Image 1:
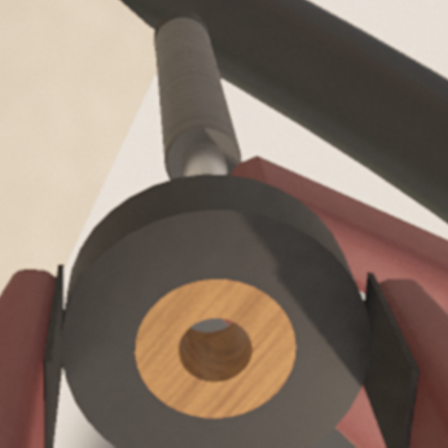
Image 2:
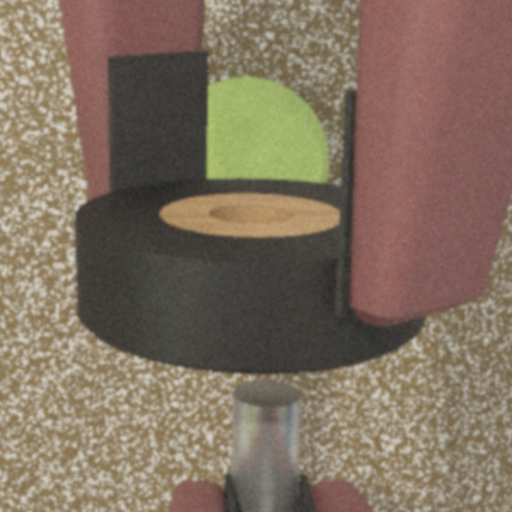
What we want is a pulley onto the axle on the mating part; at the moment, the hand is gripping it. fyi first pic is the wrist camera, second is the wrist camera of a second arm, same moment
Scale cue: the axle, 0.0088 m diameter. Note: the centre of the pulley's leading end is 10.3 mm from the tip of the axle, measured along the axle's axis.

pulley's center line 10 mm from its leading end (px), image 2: [250, 234]
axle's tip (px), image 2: [267, 393]
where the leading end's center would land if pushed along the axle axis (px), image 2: [246, 388]
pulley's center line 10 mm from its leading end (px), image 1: [213, 339]
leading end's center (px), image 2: [248, 311]
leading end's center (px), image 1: [208, 302]

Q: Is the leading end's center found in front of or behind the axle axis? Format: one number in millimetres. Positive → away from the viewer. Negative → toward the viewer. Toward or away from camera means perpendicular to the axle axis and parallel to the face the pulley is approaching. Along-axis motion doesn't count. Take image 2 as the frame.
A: +1.4

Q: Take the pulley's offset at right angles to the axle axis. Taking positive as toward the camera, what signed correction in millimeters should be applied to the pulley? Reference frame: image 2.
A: +1.4 mm
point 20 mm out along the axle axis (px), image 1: [233, 332]
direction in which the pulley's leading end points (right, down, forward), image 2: [0.00, 0.96, 0.29]
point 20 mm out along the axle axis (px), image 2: [272, 241]

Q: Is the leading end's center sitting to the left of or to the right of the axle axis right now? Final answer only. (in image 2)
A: left

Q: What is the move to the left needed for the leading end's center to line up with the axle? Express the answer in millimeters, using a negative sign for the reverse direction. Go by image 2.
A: -2.6
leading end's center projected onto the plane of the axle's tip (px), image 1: [203, 268]
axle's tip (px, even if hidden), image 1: [221, 263]
